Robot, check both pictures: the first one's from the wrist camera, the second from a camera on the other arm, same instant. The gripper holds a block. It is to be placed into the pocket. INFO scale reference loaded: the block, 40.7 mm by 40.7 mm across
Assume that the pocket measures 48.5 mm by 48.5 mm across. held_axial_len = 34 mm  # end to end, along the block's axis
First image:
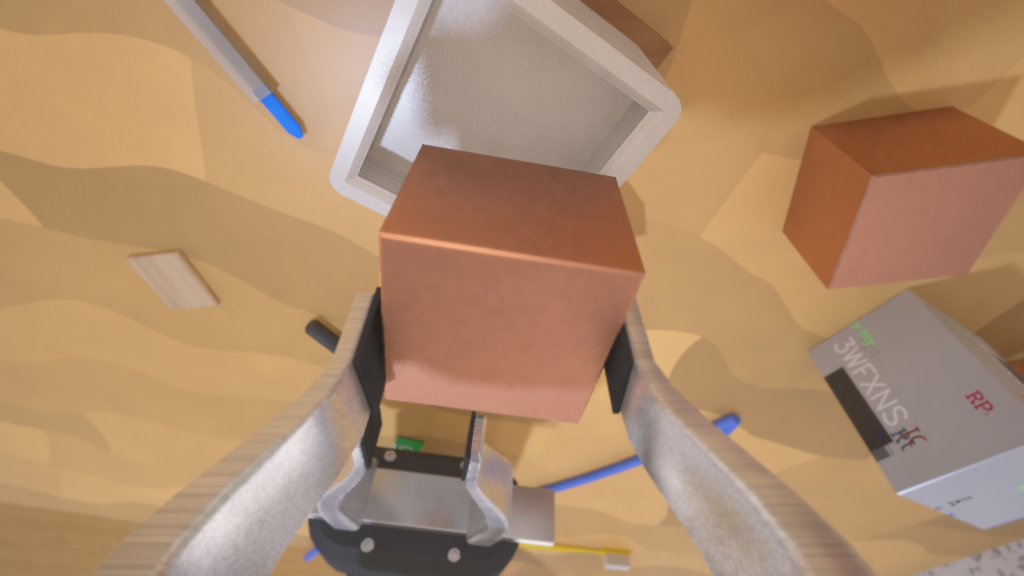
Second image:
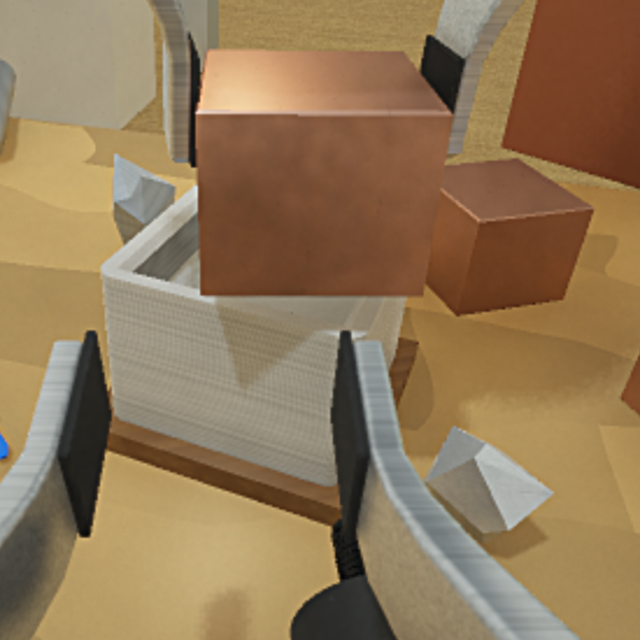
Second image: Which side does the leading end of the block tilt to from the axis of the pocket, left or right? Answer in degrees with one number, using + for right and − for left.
2
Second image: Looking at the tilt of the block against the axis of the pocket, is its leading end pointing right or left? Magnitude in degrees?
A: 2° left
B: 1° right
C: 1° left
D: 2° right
D
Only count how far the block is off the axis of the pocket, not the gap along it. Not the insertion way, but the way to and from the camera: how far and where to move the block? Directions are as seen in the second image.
17.5 mm farther from the camera
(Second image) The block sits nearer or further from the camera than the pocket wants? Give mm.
Nearer, 17.5 mm.
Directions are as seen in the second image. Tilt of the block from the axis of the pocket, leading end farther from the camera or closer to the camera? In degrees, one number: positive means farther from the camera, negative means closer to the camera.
-1
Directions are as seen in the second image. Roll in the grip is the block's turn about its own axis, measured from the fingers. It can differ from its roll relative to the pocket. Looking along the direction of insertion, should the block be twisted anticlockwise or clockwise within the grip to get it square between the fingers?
anticlockwise
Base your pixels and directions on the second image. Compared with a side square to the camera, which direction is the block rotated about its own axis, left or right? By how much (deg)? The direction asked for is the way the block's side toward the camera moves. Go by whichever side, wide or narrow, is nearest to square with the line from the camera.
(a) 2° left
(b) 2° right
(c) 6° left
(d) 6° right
d
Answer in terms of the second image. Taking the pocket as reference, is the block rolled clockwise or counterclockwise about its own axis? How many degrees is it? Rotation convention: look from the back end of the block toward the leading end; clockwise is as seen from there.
counterclockwise, 23°
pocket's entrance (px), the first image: (495, 149)
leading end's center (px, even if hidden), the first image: (506, 240)
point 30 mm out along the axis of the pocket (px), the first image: (487, 222)
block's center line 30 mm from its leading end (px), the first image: (497, 329)
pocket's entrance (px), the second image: (272, 242)
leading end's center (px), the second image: (303, 247)
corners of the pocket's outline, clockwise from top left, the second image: (129, 266), (219, 184), (397, 221), (343, 320)
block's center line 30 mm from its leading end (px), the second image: (312, 100)
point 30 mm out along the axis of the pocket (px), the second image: (280, 115)
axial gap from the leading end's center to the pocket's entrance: 8.8 mm
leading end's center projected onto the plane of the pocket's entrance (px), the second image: (300, 283)
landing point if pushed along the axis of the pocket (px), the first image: (506, 219)
